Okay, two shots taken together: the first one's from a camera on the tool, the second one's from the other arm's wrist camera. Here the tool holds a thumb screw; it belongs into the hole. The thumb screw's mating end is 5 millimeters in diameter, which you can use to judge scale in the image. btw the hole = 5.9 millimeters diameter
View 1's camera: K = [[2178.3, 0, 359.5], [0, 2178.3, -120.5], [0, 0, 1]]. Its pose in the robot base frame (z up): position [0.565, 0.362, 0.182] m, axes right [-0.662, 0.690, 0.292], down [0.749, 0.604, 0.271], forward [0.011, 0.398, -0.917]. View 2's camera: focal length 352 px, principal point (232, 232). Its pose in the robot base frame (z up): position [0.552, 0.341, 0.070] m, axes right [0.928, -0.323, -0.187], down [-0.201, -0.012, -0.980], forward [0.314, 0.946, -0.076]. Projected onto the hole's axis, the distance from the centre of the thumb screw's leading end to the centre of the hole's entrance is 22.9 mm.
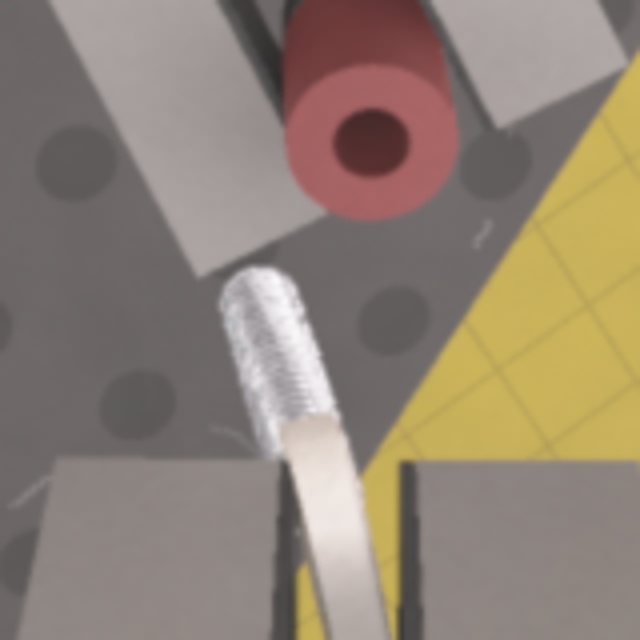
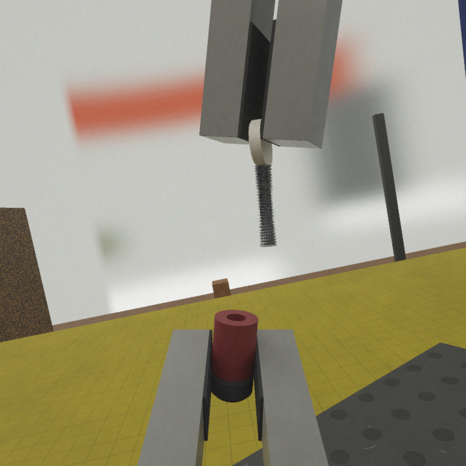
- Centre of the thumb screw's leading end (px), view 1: (258, 297)
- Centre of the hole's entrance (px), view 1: (371, 143)
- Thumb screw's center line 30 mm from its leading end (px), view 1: (348, 591)
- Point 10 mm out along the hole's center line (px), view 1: (378, 208)
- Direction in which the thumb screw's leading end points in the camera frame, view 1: [-0.20, -0.34, 0.92]
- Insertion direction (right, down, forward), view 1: [-0.04, -0.35, 0.94]
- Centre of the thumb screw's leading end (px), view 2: (268, 245)
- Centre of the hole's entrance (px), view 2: (236, 317)
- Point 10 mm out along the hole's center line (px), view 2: (238, 284)
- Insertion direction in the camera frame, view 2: [-0.07, 0.99, 0.13]
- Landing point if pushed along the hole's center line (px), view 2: (262, 324)
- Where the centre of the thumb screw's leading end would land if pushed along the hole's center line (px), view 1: (258, 136)
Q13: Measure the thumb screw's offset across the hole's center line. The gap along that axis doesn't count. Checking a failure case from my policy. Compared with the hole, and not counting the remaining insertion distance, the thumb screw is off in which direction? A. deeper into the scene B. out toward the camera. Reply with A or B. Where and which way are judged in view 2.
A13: B
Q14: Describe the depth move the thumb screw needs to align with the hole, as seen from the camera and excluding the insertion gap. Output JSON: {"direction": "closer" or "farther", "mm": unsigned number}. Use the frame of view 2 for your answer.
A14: {"direction": "farther", "mm": 3.9}
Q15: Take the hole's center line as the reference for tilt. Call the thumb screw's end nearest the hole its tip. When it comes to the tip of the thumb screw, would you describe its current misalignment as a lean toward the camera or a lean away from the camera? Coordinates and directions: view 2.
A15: Toward
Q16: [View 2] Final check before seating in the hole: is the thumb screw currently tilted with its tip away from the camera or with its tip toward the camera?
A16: It is tilted with its tip 3° toward the camera.
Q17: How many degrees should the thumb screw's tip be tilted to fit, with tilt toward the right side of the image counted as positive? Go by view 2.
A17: -9°
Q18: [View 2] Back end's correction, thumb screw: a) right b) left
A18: a
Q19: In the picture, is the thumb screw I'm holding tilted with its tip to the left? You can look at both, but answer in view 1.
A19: Yes
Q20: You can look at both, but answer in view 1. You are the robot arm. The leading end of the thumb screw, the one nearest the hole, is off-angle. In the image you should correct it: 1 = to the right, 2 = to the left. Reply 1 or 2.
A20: 1
